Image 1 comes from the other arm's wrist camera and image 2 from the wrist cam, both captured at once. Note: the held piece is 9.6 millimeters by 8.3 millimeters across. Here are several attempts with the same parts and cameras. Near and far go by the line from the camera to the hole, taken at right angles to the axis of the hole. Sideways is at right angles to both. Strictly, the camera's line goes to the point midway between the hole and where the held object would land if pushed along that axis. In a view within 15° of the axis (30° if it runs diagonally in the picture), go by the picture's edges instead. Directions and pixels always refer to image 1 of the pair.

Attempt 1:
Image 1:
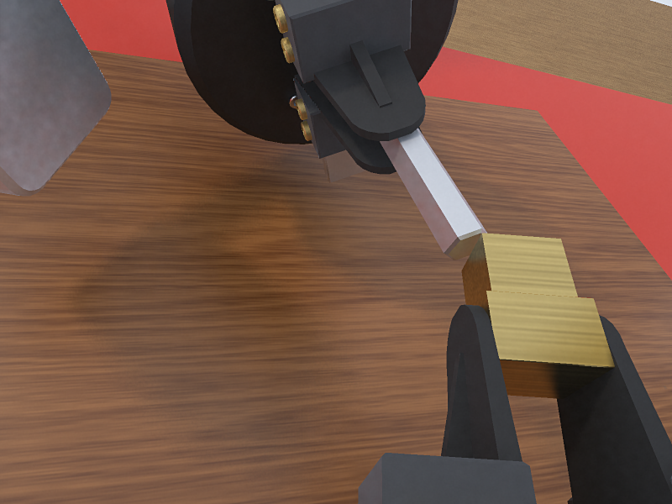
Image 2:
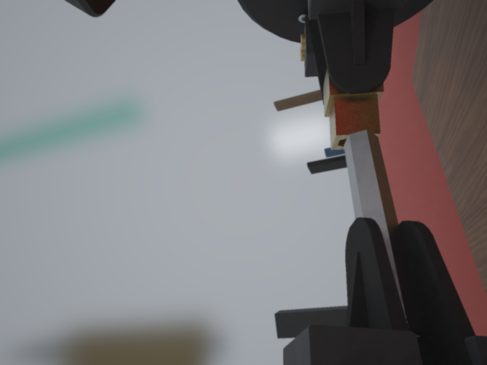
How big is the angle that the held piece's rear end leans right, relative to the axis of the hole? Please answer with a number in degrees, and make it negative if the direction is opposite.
-20
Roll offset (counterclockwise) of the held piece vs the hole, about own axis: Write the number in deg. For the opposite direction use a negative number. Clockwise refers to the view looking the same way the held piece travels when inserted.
-10

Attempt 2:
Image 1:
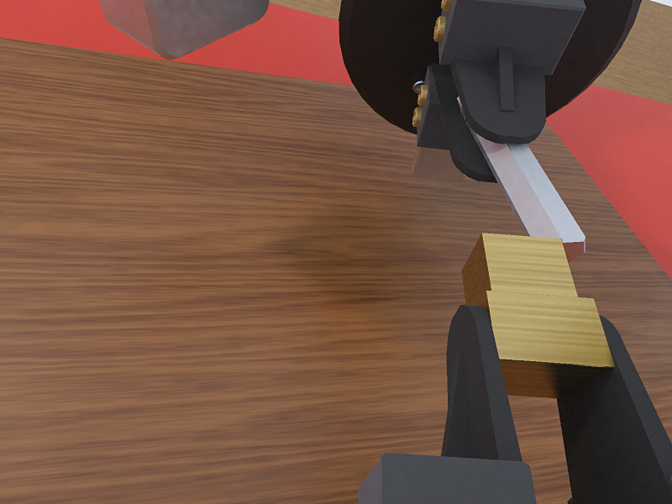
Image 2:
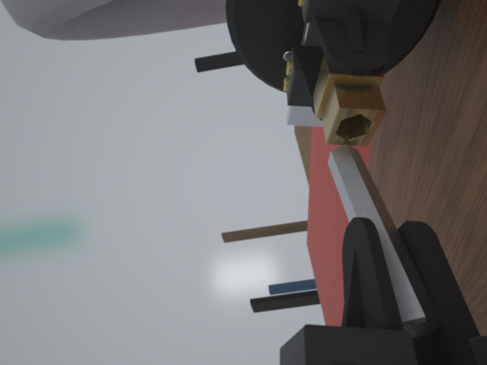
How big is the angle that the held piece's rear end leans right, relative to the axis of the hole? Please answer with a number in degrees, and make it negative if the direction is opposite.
-11
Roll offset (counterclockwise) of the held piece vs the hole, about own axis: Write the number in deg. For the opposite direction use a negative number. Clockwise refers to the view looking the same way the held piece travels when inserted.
+2
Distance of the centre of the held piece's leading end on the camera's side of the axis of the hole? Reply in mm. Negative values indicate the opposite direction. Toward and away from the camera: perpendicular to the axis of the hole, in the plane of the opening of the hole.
-4.9

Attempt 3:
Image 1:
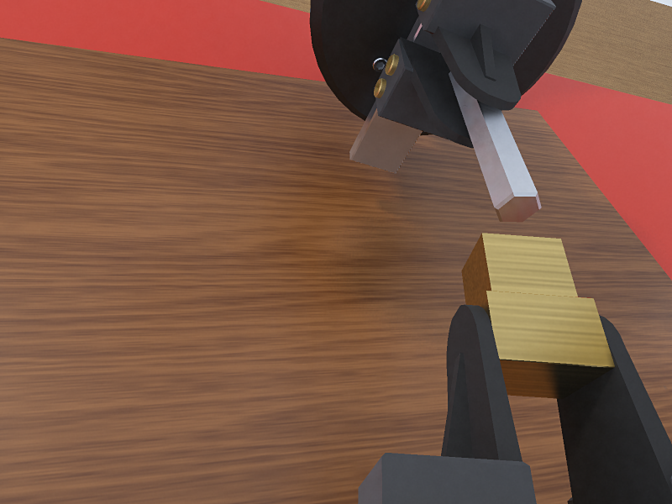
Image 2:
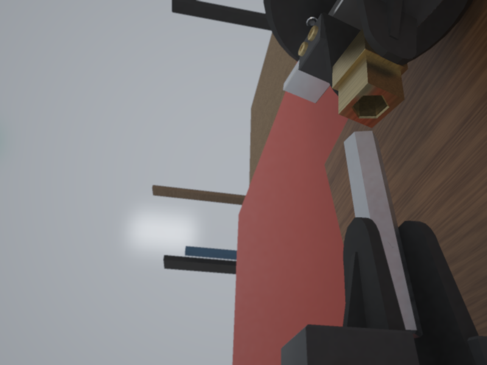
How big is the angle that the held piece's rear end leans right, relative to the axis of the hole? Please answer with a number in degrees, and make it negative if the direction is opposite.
-6
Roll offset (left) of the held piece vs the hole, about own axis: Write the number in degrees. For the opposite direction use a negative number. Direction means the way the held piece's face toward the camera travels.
+2

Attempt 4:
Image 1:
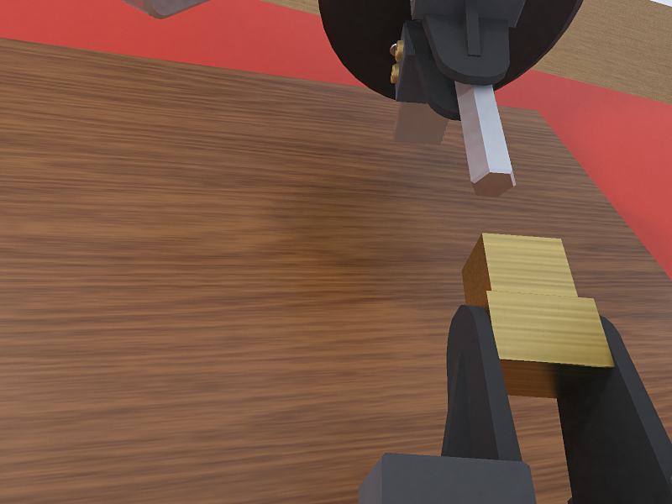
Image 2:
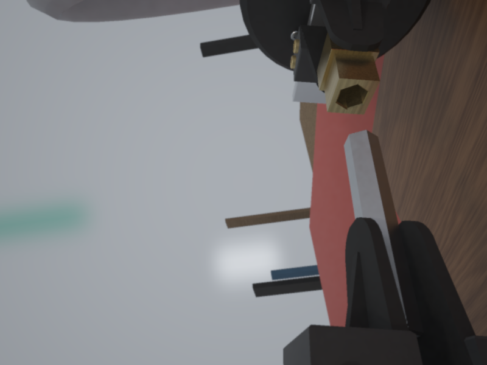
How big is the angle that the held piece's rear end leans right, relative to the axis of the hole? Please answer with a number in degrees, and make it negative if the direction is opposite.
0
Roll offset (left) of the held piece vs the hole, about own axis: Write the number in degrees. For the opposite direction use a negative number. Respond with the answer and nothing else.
0
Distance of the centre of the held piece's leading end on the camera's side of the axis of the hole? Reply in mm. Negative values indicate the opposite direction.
0.0

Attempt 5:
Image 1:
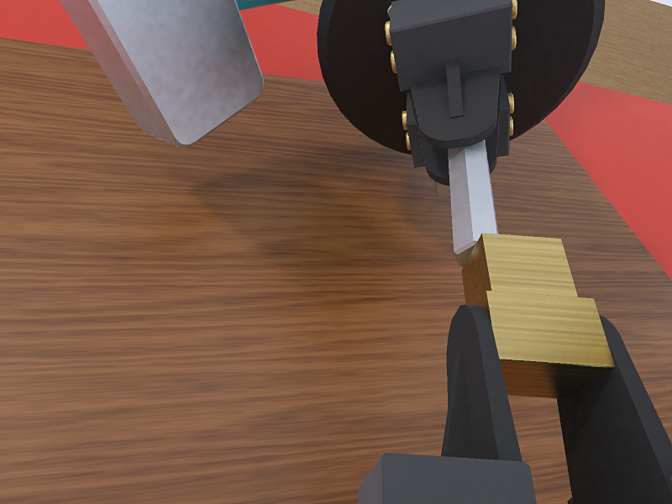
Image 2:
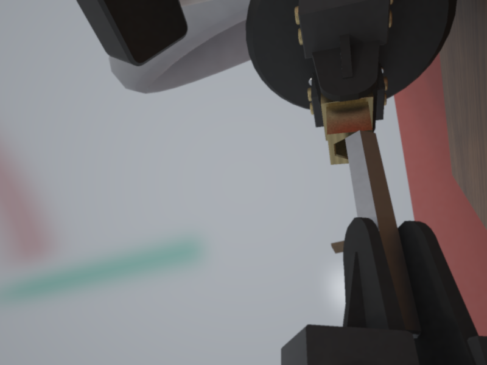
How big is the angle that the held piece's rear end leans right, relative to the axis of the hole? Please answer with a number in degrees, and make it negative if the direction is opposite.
+2
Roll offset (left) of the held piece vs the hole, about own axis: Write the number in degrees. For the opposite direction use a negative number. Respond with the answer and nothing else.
-3
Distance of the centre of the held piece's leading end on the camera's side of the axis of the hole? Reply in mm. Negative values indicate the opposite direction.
-0.8

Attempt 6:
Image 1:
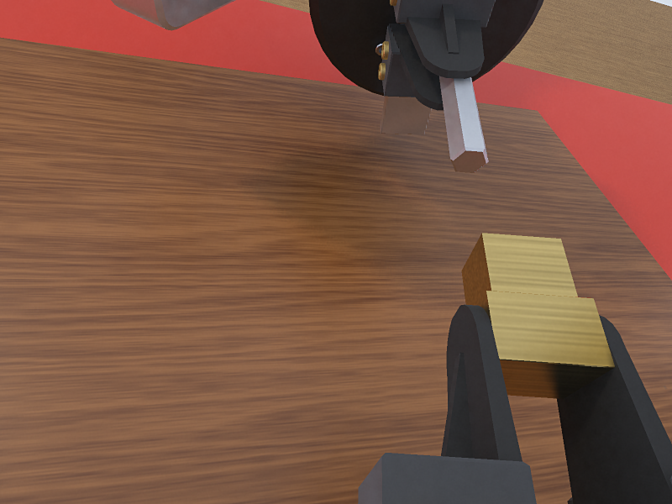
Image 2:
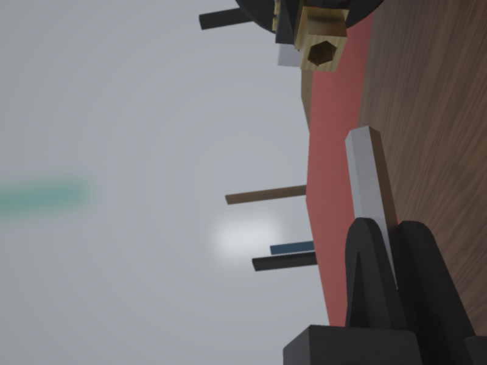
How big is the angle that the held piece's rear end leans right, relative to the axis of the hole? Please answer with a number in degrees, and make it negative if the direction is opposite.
0
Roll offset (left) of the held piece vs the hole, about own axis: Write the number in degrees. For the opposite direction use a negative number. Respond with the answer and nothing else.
0
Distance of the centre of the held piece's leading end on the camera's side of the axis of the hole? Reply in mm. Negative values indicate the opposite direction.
-8.1
